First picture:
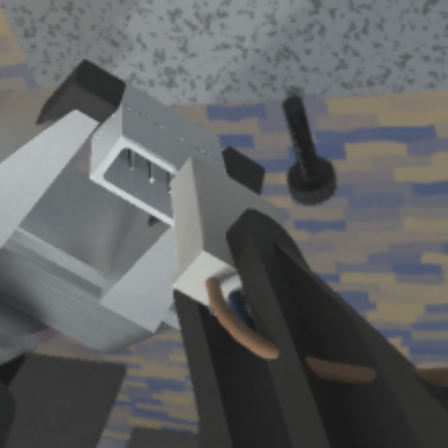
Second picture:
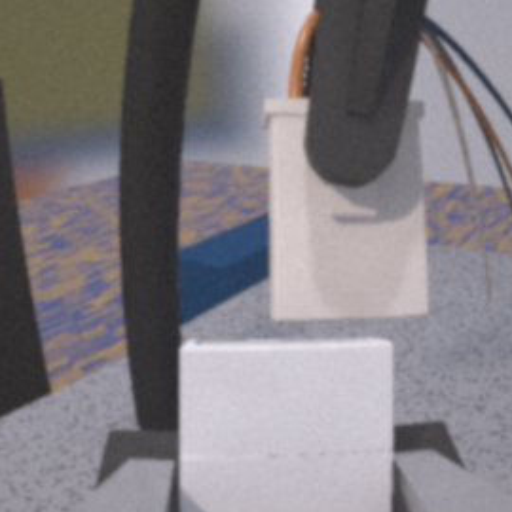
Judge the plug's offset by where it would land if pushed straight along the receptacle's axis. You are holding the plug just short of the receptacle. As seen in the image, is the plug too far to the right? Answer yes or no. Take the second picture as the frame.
Yes
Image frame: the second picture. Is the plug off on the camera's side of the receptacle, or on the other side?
the other side
